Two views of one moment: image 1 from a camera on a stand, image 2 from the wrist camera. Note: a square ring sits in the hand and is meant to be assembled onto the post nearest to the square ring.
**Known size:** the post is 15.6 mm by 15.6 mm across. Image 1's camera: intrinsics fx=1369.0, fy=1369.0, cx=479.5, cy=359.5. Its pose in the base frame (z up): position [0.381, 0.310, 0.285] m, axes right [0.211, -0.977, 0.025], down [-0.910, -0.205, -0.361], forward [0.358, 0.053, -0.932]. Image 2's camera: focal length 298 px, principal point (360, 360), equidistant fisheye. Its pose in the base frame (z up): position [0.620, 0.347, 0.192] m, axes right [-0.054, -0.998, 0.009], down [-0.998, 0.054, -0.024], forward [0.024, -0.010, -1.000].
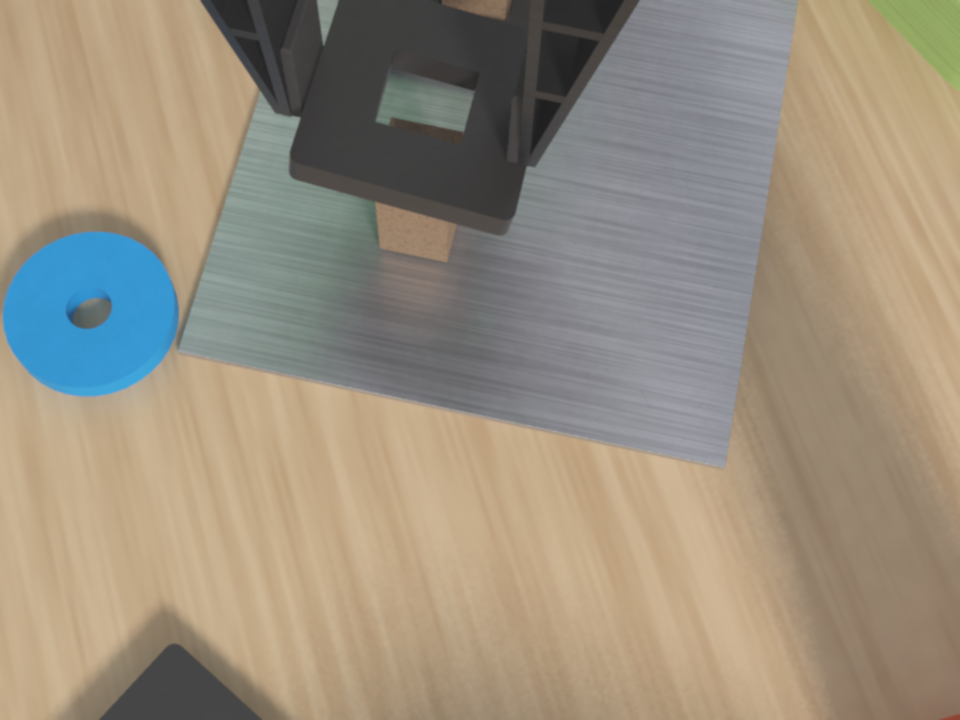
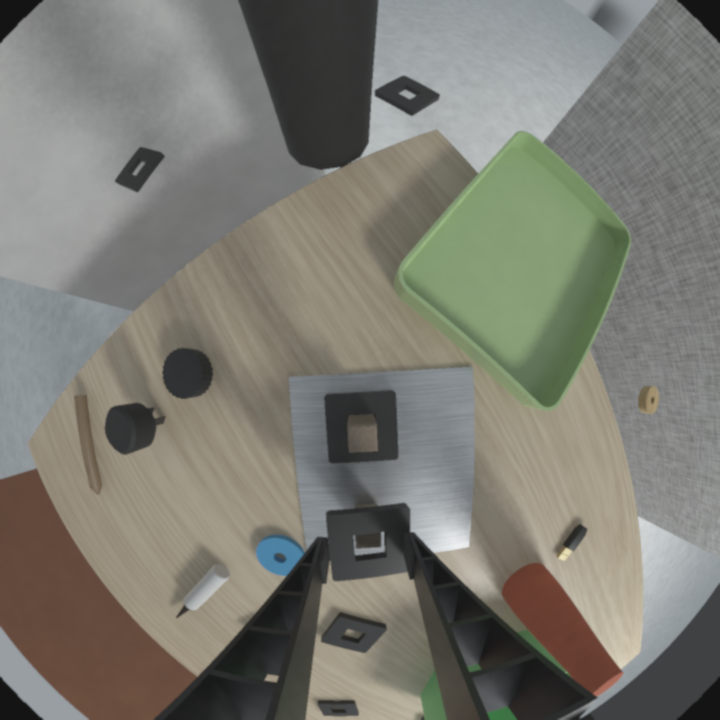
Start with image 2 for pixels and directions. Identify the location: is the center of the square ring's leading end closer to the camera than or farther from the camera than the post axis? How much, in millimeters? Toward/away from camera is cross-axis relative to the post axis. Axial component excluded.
4.1 mm closer
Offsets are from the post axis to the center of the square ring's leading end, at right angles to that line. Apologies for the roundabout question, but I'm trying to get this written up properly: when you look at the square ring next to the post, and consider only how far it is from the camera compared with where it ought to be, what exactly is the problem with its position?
It's too close to the camera
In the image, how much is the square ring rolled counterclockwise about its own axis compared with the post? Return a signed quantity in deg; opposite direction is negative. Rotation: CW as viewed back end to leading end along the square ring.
0
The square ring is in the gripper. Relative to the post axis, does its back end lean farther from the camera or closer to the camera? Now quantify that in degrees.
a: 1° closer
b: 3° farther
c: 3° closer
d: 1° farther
c
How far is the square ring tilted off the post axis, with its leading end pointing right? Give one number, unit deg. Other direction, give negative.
-7
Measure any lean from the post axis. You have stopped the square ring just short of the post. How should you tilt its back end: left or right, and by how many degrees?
Left, 7°
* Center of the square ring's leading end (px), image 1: (423, 114)
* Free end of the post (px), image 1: (418, 153)
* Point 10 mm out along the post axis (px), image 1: (418, 128)
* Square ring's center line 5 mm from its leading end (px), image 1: (426, 101)
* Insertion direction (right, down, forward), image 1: [-0.03, 0.36, 0.93]
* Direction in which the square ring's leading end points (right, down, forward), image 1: [-0.16, 0.37, 0.91]
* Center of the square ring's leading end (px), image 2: (368, 541)
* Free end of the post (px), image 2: (368, 539)
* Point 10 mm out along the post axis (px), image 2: (368, 548)
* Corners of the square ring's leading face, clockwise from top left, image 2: (325, 510), (406, 501), (407, 565), (332, 575)
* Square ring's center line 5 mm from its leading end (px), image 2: (370, 545)
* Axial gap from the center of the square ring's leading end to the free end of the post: 8.4 mm
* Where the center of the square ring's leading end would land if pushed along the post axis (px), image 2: (368, 533)
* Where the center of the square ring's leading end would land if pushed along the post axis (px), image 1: (423, 136)
